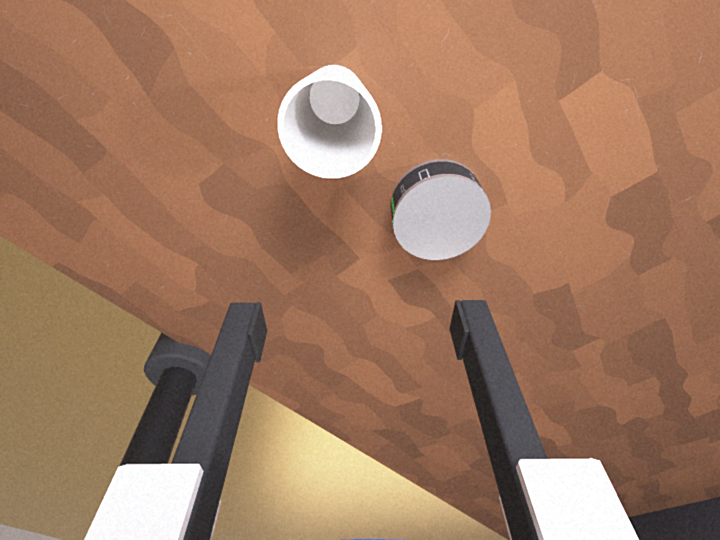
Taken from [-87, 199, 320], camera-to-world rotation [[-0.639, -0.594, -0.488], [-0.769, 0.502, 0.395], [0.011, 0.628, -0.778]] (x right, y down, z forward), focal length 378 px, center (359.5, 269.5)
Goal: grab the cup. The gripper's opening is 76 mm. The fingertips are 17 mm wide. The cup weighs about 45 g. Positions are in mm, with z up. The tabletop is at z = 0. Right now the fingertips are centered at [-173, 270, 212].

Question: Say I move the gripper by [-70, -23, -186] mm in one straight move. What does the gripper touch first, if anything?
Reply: The can

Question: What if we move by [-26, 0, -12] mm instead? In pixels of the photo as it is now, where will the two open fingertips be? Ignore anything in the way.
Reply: [311, 327] and [475, 325]
